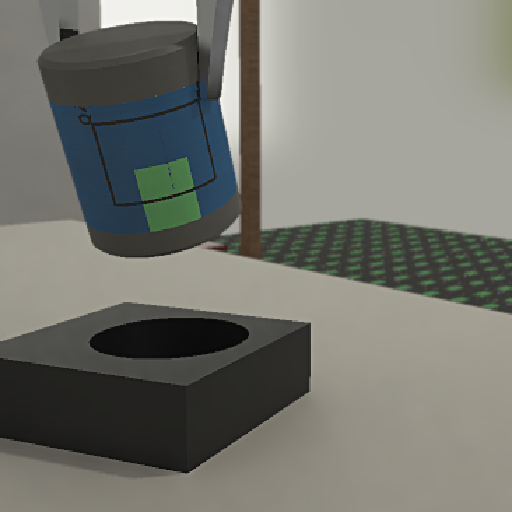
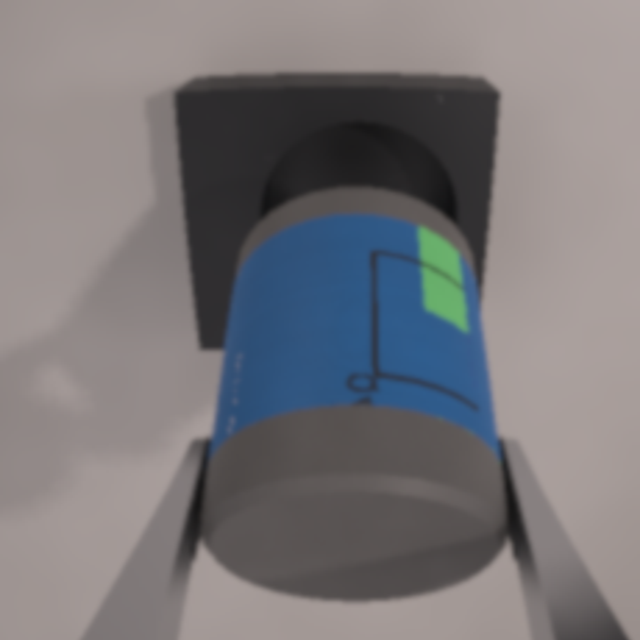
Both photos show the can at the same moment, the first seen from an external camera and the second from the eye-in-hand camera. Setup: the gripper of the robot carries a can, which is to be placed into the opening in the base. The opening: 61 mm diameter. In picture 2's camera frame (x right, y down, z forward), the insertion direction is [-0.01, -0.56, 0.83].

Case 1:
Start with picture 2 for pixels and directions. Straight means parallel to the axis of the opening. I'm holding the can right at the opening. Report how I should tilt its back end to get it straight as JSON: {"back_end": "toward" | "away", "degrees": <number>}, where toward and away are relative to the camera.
{"back_end": "toward", "degrees": 20}
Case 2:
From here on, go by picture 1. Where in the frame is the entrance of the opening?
(171, 336)
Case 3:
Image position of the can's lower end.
(168, 224)
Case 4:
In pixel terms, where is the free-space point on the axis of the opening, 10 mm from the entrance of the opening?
(170, 311)
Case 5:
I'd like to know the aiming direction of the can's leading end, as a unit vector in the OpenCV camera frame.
[0.11, 0.90, 0.42]
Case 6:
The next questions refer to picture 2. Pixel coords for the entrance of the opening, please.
(359, 217)
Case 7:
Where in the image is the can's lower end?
(355, 275)
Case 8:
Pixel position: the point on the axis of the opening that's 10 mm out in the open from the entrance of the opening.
(359, 229)
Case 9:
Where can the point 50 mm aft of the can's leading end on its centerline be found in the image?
(354, 448)
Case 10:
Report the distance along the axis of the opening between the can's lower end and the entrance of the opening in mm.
45 mm
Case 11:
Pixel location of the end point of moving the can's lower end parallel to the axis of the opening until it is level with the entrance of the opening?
(355, 214)
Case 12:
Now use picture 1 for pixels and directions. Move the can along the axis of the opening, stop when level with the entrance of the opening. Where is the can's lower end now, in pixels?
(170, 335)
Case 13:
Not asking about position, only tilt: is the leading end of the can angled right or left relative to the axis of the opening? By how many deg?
right, 12°
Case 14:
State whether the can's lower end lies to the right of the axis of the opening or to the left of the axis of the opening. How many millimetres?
0 mm
